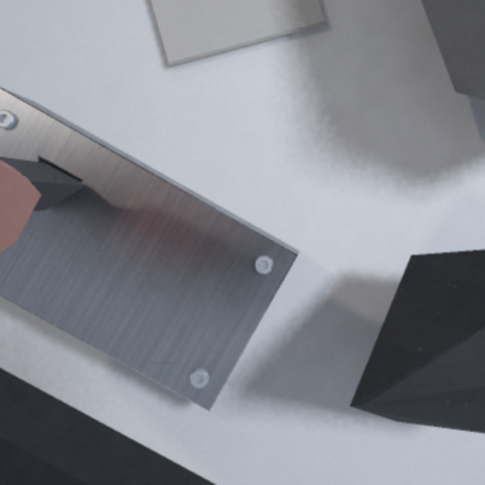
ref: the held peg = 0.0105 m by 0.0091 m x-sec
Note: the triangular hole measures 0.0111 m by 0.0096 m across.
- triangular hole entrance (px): (51, 180)
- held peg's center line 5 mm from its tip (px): (47, 185)
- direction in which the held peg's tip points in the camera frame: [0.00, 0.02, 1.00]
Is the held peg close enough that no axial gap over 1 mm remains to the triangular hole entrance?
yes
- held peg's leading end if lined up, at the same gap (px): (51, 180)
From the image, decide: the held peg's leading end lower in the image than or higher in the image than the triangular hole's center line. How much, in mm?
lower, 1.0 mm
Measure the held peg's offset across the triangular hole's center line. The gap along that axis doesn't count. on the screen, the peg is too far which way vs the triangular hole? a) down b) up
a
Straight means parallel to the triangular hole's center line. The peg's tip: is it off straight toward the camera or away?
Toward, by 3°.
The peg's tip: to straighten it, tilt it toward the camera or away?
Away, by 3°.
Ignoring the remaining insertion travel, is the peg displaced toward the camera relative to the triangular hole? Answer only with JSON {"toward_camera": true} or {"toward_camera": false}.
{"toward_camera": true}
